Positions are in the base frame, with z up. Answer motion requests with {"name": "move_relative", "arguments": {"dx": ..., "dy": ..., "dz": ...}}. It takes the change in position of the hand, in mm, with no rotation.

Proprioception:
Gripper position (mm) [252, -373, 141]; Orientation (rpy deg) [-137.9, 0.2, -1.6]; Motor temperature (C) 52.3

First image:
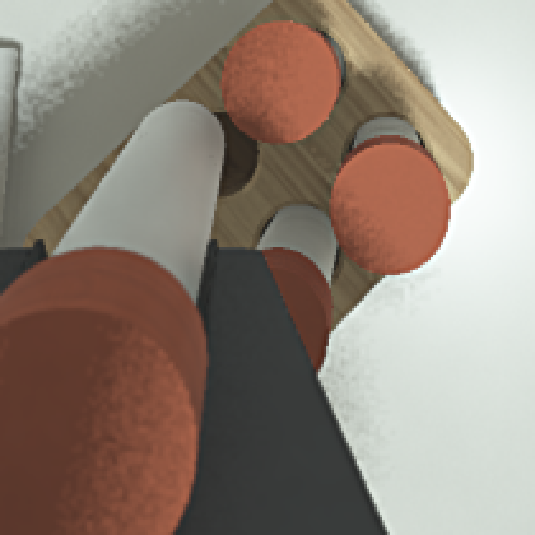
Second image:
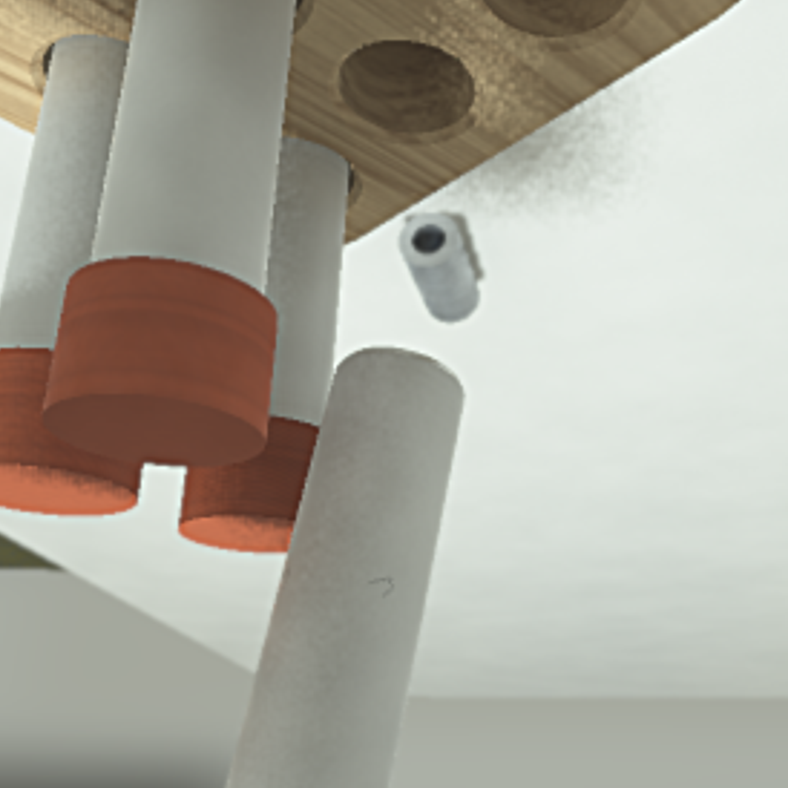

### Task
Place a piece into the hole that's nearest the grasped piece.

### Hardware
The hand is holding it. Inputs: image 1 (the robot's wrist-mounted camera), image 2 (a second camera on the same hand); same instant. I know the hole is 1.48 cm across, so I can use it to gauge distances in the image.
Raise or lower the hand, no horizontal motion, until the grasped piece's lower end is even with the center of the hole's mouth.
{"name": "move_relative", "arguments": {"dx": 0, "dy": 0, "dz": -31}}
